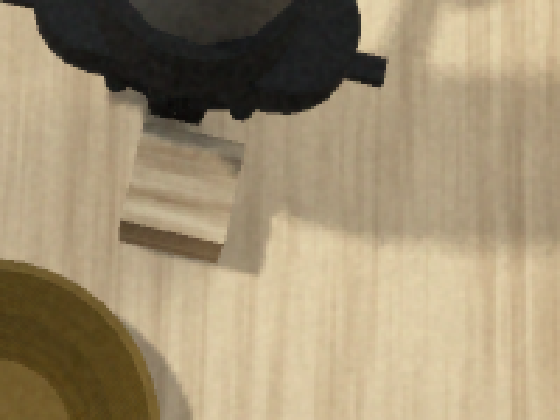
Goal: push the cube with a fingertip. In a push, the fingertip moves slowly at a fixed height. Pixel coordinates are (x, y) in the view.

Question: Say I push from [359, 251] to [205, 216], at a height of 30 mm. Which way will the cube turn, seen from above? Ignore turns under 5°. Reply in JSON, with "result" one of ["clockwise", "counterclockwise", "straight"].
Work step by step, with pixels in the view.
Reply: In the view, it goes mostly left.
The center of mass is at [180, 193]. Projected to the push's height, it's at [182, 186].
The push's line passes below the center of mass.
Pushing left, below the center of mass, turns it clockwise.
Answer: {"result": "clockwise"}
